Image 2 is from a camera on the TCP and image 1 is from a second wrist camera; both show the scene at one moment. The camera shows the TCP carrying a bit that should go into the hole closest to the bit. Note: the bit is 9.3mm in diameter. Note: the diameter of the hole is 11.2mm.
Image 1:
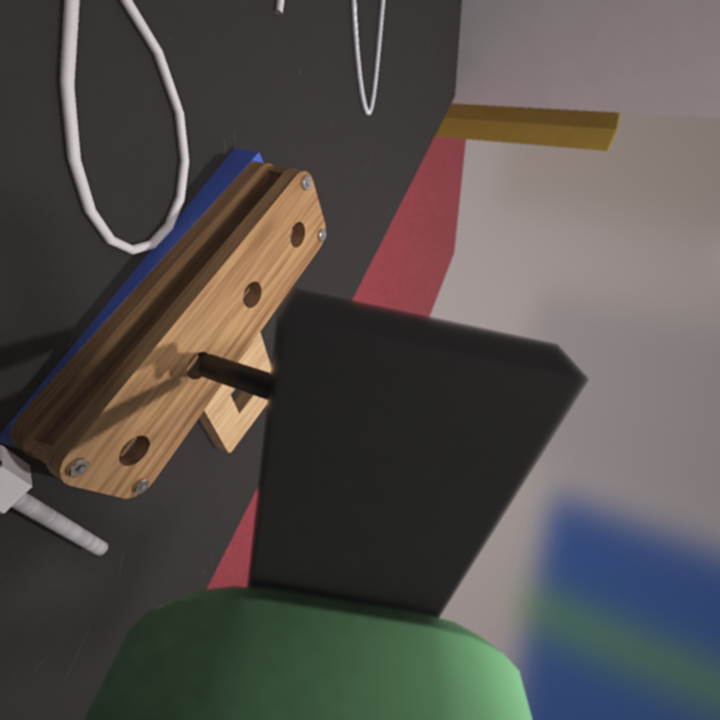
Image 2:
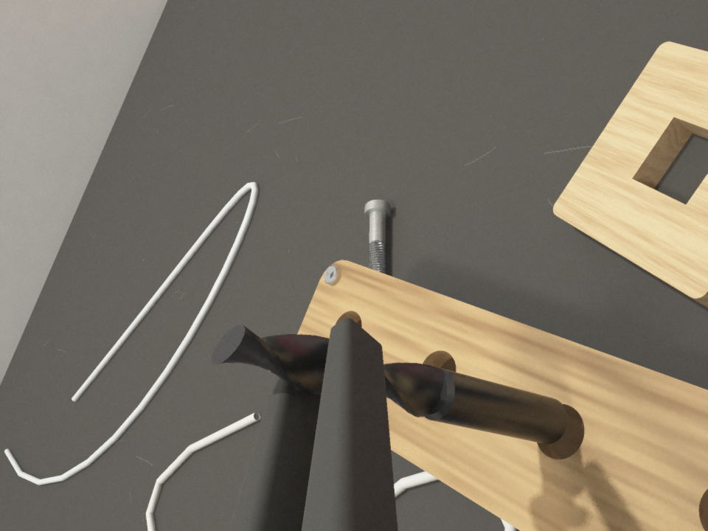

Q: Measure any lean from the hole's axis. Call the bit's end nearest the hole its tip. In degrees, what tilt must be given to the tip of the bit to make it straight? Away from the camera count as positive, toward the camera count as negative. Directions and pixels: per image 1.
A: -3°
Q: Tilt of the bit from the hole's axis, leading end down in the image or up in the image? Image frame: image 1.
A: down
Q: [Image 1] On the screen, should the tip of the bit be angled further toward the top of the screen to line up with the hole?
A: Yes
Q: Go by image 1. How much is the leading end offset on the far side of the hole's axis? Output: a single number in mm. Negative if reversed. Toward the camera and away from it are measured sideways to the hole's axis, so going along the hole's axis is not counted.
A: 1.5
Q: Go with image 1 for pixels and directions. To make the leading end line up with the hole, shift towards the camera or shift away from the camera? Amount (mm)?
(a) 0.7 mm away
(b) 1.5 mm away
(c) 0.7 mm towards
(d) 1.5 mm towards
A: d
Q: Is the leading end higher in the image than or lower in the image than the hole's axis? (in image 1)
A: higher
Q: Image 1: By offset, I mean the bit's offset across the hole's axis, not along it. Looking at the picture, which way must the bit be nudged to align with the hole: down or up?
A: Down
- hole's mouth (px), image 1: (199, 365)
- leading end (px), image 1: (206, 365)
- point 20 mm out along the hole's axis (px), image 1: (240, 385)
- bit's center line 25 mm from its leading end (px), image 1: (259, 383)
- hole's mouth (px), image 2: (559, 431)
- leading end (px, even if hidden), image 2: (550, 421)
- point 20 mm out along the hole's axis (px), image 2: (503, 412)
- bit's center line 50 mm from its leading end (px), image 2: (363, 377)
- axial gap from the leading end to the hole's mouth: 1.7 mm
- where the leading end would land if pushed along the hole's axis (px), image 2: (555, 422)
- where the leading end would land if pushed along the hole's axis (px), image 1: (203, 363)
